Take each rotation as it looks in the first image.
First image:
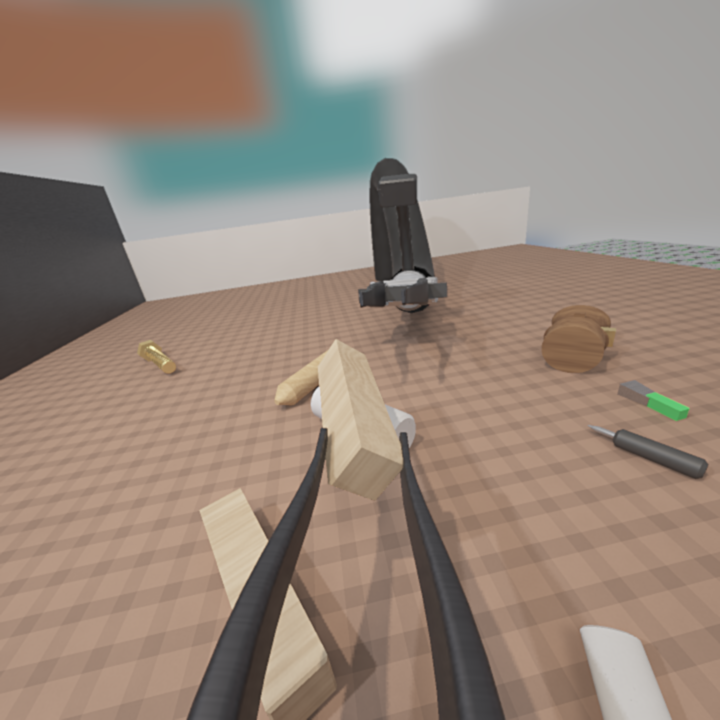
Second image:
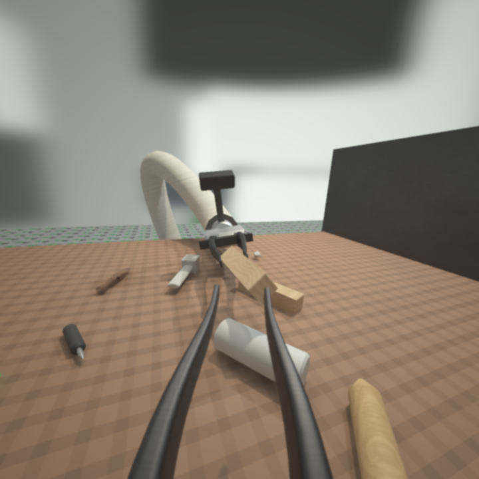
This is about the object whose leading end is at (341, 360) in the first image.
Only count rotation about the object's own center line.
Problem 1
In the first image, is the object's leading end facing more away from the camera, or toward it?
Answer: Away
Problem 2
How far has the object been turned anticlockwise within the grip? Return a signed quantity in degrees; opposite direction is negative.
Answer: -32
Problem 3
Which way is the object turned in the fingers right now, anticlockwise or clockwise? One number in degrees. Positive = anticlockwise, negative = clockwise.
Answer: -32
